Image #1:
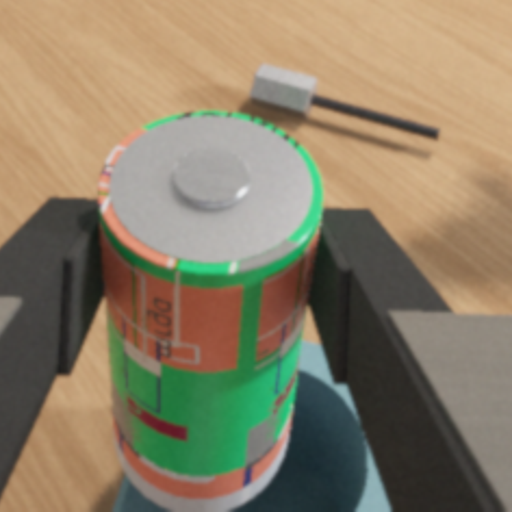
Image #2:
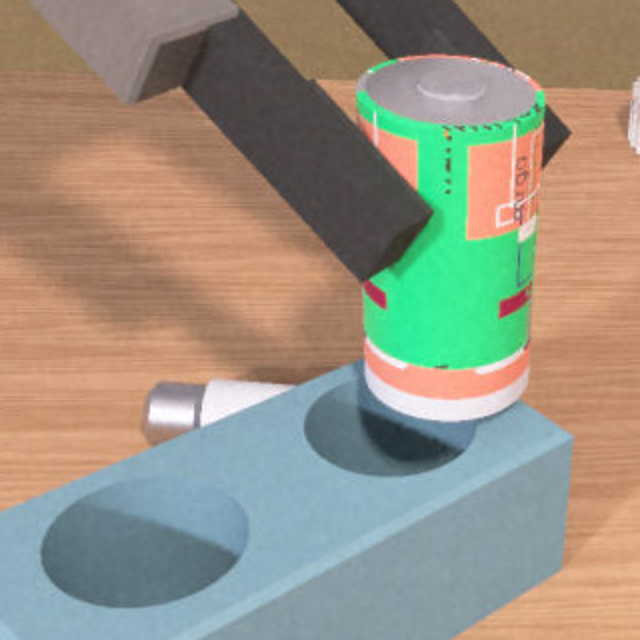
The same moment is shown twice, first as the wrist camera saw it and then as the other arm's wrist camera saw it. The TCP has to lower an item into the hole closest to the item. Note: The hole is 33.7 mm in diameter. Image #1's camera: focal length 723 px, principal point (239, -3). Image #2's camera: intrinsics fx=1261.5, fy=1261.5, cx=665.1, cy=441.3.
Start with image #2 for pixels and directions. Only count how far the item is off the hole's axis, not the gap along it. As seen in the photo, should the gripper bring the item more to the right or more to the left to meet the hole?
It should bring it more to the left.

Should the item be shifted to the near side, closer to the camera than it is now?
Yes

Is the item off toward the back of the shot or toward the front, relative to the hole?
Toward the back
